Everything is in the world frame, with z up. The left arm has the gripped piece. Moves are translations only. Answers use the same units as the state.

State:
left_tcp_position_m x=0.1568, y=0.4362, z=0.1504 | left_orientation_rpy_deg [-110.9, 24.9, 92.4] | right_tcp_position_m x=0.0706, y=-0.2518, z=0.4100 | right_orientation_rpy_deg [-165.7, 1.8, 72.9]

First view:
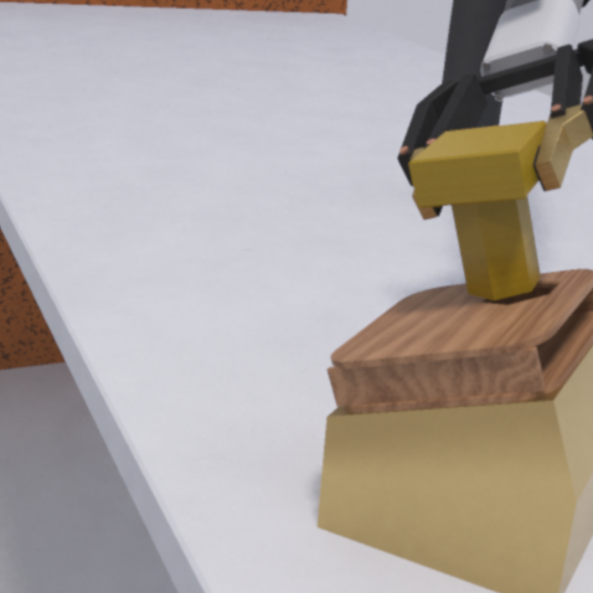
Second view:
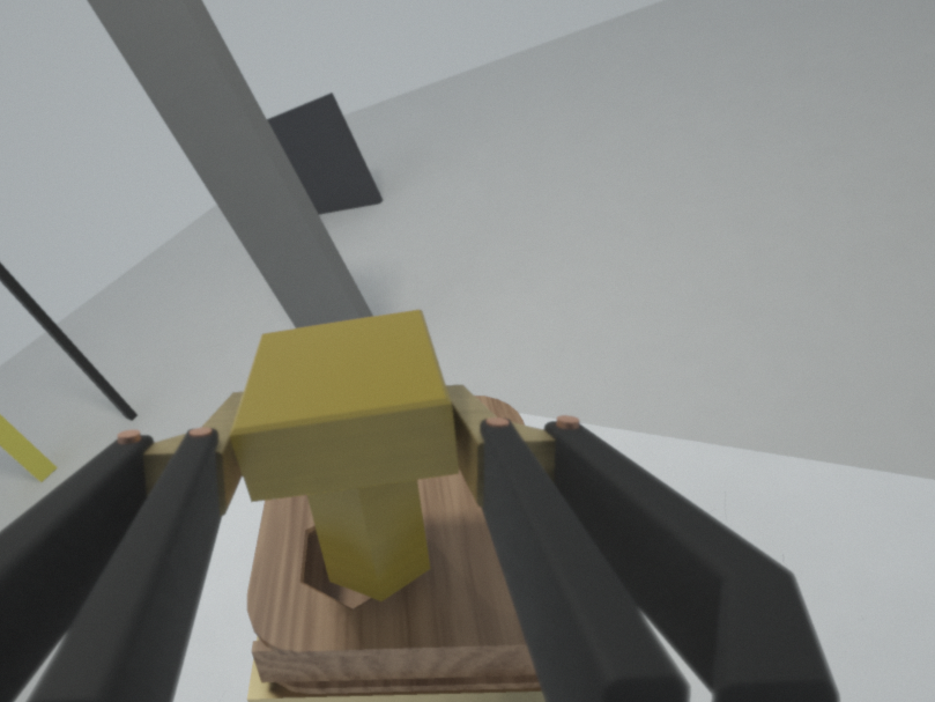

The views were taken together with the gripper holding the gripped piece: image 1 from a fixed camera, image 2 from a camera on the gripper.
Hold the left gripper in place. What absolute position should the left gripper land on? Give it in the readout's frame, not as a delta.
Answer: x=0.1568, y=0.4362, z=0.1504
